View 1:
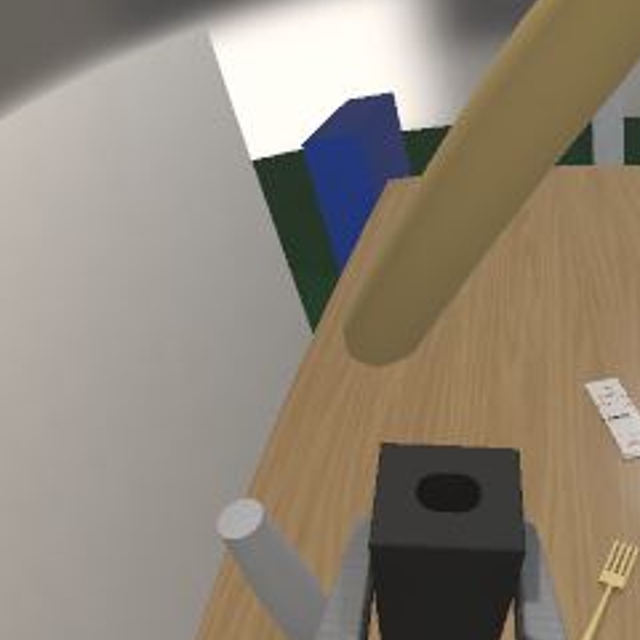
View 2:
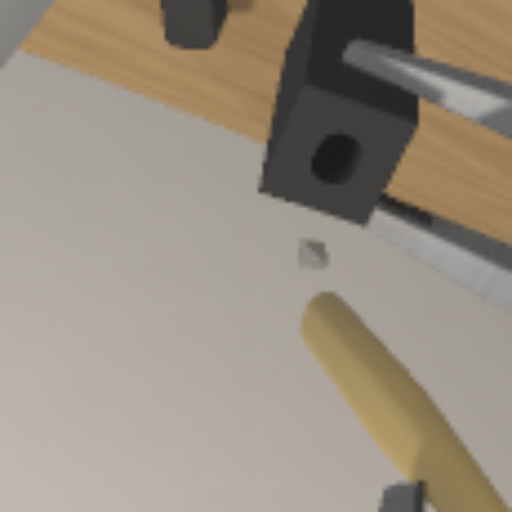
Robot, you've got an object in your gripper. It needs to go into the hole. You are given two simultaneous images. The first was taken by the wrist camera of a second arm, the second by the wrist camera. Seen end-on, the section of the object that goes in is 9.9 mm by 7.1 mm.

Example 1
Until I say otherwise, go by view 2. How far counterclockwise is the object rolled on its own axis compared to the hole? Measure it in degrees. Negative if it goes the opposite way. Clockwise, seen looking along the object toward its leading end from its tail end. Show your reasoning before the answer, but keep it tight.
Across its leading end, its midline runs from (312, 328) to (322, 296)
Matched to the hole, that would run from (312, 328) to (322, 296)
So it's rolled about 0°
Answer: 0
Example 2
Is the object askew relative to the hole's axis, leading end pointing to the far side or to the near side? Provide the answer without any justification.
Far side
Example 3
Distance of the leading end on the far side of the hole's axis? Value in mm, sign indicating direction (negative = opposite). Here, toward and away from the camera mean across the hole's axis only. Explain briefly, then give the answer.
View 2: leading end at (317, 312), hole at (336, 159)
View 1: leading end at (367, 352), hole at (449, 492)
Let g be the gap along the axis, d the offset away from view 2's camera, and s the offset to the right in view 2
s ≈ -1.4 mm
In view 2 it looks 26.1 mm out along the axis: 0.51 g + 0.86 d + 0.01 s = 26.1
In view 1 it looks 17.3 mm out along the axis: 0.62 g - 0.26 d - 0.74 s = 17.3
Solving: g = 31.2 mm, d = 11.9 mm
Answer: 11.9
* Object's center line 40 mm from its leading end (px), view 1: (541, 91)
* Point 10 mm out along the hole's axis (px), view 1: (451, 452)
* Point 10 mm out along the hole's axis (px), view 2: (334, 187)
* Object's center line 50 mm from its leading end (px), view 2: (414, 434)
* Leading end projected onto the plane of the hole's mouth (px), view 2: (325, 210)
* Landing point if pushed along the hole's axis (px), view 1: (378, 499)
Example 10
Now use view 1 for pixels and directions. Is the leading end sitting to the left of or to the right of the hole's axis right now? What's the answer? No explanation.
Left
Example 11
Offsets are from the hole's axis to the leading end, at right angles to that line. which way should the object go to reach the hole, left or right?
right
